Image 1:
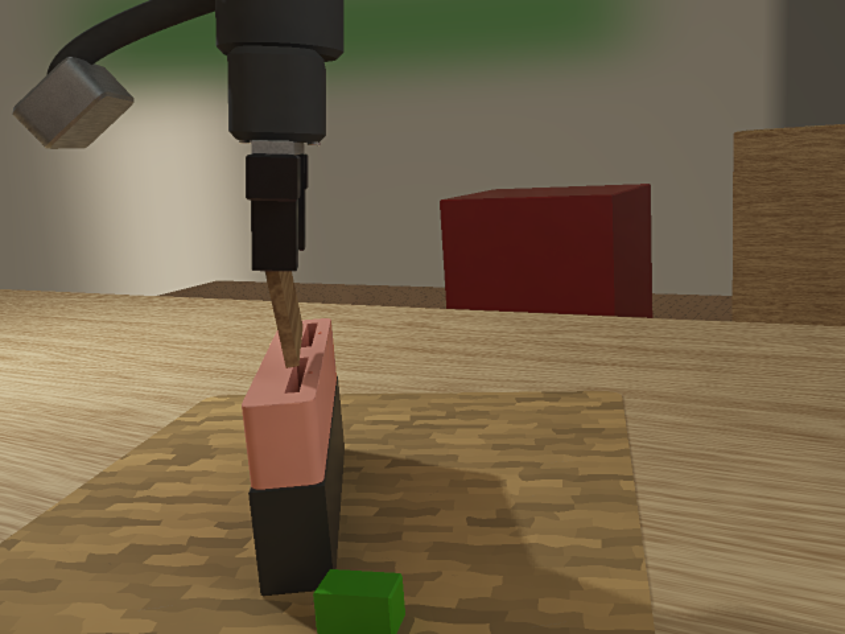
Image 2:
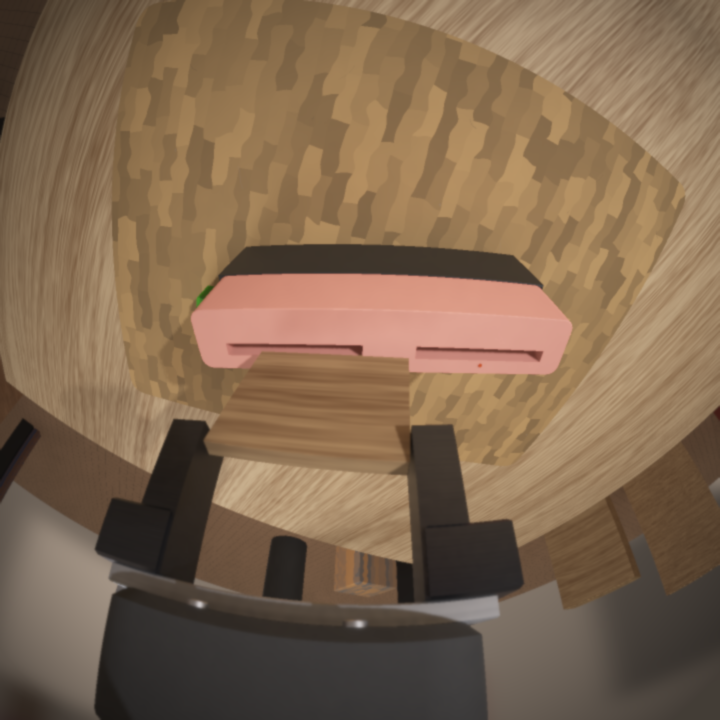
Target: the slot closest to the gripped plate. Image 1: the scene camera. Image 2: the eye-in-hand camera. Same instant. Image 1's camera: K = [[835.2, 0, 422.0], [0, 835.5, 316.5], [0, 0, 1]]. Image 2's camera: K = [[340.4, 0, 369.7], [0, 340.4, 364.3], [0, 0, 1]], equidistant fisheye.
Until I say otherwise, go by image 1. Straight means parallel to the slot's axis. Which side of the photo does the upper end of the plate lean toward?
The left.
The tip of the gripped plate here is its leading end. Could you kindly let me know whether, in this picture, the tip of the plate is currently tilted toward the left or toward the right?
The tip is tilted toward the right.
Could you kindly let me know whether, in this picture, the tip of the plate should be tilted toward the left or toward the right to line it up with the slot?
The tip should be tilted toward the left.
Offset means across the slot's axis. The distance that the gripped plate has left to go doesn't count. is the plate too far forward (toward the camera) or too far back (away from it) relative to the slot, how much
too far back, 20 mm
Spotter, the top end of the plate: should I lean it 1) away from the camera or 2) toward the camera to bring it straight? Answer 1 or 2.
1
